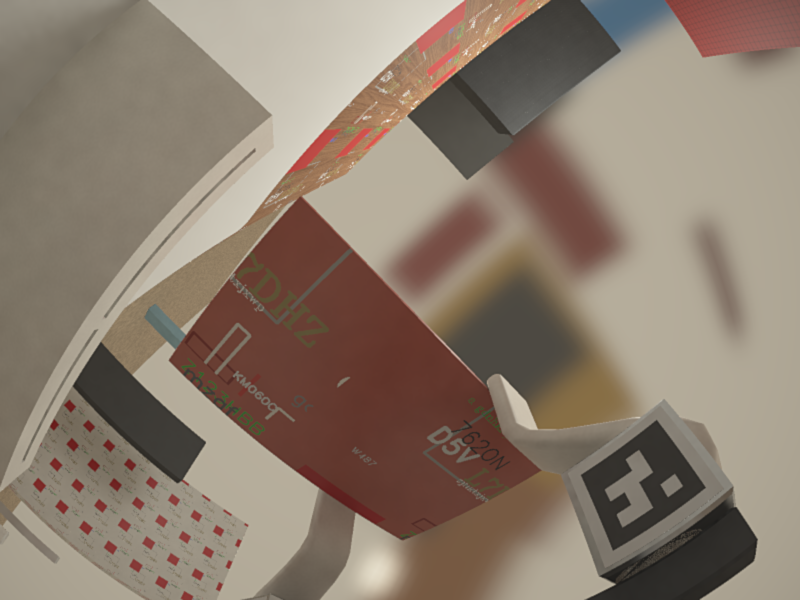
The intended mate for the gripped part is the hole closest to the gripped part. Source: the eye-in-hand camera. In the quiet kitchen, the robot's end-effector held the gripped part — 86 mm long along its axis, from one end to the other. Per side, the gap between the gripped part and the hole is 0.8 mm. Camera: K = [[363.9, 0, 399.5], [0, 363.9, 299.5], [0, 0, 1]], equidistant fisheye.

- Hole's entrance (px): (172, 232)
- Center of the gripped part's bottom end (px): (219, 290)
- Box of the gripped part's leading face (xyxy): [170, 200, 296, 357]
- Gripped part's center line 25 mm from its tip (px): (303, 371)
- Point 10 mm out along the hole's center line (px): (199, 261)
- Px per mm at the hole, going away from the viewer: 1.3
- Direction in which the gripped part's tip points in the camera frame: [-0.68, -0.70, -0.22]
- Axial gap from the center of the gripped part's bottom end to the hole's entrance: 19.0 mm
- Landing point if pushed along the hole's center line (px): (161, 229)
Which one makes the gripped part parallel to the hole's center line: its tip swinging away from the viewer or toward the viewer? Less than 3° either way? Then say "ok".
ok
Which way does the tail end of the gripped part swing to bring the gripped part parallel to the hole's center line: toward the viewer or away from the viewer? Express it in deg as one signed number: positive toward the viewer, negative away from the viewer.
-1
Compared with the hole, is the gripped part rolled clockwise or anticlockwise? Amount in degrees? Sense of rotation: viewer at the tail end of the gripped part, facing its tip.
Anticlockwise, 27°
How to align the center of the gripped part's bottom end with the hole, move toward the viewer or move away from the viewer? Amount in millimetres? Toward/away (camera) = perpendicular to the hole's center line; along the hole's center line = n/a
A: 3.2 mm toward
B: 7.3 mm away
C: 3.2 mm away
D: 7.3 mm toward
B
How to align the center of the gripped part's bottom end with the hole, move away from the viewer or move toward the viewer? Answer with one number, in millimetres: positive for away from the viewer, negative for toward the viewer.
7.3
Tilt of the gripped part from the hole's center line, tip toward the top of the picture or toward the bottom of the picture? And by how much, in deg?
Up, 1°
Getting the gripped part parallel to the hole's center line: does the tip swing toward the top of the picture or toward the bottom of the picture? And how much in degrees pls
Down, 1°
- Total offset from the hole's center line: 7.4 mm
